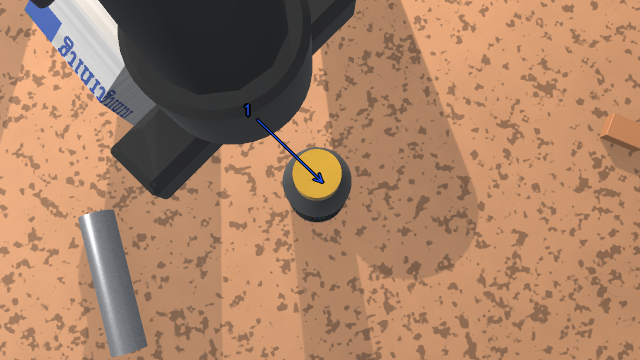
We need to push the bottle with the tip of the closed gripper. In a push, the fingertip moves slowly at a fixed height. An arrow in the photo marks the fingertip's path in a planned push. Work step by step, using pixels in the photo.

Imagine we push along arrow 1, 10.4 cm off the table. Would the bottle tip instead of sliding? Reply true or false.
Center of mass: [317, 186]
Path: [257, 119] to [322, 182]
The push is 10.4 cm up, and the edge of the base is 2.2 cm past the center of mass.
Tipping takes table friction over about 0.2, and most tables have more.
Answer: true
